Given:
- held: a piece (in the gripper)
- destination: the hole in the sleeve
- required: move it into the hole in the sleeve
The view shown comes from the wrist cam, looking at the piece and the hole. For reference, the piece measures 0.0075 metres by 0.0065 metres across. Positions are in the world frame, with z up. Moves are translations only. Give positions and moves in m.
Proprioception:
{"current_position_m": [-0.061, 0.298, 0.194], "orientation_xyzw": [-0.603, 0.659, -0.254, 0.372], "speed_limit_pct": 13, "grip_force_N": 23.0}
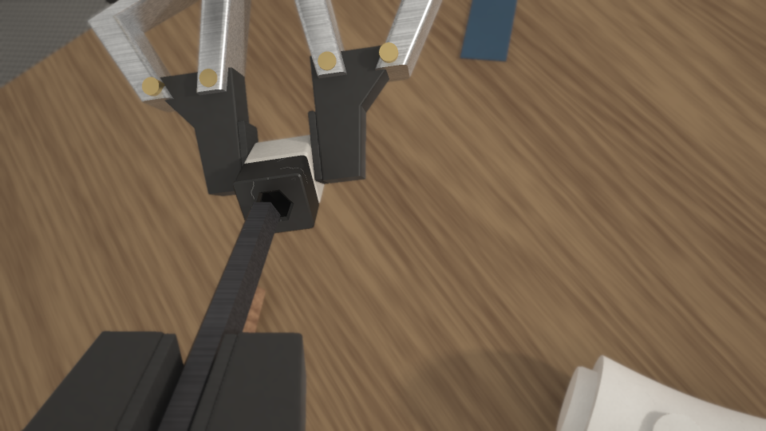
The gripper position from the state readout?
[-0.061, 0.298, 0.194]
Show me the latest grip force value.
23.0 N
